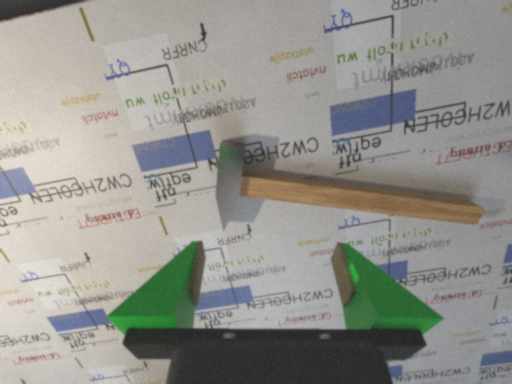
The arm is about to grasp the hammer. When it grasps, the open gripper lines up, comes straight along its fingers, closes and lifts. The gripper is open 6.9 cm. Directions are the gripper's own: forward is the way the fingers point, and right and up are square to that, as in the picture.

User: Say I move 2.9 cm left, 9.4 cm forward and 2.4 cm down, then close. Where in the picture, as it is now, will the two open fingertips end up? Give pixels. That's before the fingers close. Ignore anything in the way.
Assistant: (190, 173) and (269, 175)

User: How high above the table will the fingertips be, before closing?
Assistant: 3.6 cm

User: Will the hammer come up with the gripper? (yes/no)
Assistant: no
